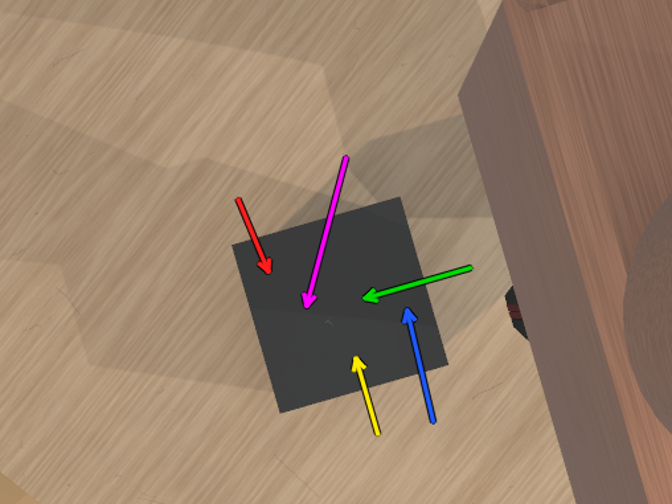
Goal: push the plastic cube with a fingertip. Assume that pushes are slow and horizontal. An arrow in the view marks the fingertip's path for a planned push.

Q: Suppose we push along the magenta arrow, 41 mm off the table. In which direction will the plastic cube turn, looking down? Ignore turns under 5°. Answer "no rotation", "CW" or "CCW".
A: CCW
